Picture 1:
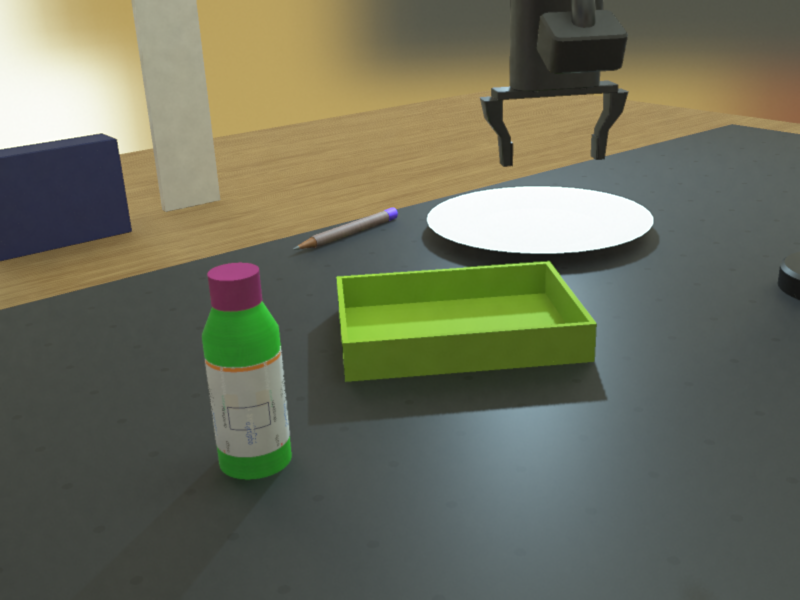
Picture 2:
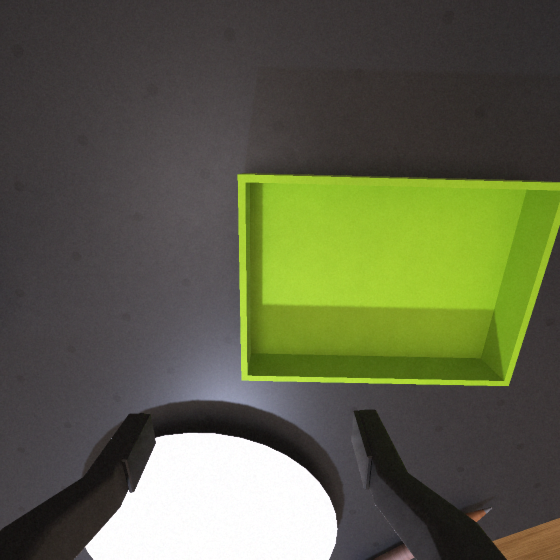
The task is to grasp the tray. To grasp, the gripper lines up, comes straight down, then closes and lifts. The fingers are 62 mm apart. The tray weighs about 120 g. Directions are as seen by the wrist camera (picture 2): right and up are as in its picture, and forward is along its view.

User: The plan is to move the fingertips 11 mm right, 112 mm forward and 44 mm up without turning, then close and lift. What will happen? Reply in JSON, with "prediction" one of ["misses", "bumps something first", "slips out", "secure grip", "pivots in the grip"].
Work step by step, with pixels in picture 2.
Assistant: Open fingertips: [237, 283] and [331, 281]
Their height above the table: 9 mm
Way in: clear.
The fingers overlap it by 21 mm from their tips.
Width at the pads: 3 mm
Once gripped, the pads press on it head-on.
Weight: about 120 g
Center of mass: [378, 280], 87 mm horizontally from the middle of where it's gripped
The pads can hold that.
Answer: {"prediction": "secure grip"}
